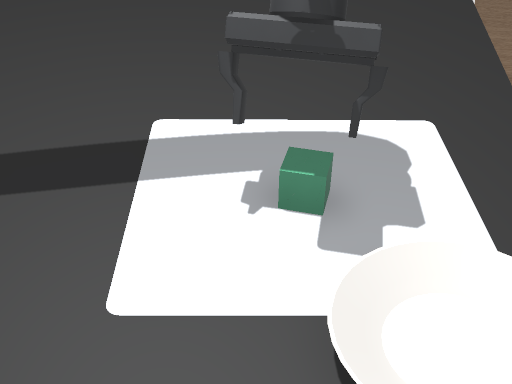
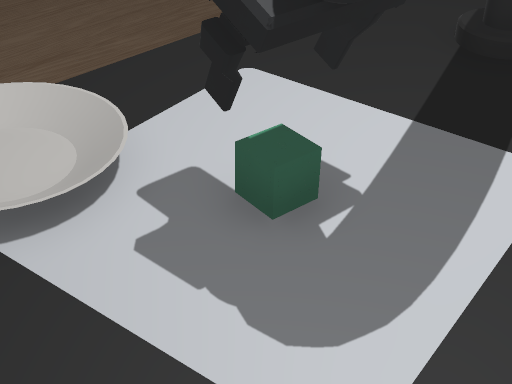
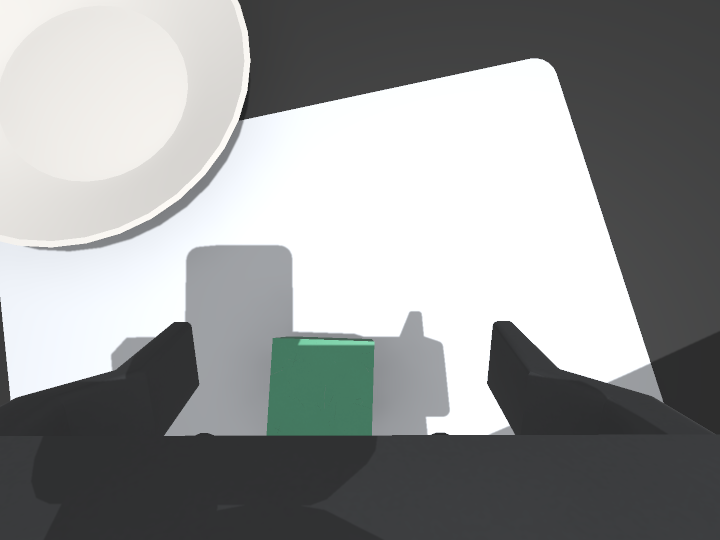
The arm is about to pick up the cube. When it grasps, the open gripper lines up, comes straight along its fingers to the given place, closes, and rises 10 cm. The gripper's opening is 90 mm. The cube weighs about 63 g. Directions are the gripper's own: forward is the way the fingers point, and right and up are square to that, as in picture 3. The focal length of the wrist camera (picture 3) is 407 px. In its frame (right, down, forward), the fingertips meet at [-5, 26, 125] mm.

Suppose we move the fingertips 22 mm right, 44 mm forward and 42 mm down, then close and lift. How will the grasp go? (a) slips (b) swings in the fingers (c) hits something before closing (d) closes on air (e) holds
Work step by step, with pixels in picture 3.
Open fingertips: [296, 391] and [502, 391]
Their height above the table: 24 mm
Way in: a finger hits the cube at [289, 445].
Answer: c

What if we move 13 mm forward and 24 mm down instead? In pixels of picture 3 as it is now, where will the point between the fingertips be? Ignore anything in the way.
[345, 397]

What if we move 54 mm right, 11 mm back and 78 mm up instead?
[574, 69]

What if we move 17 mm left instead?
[286, 355]
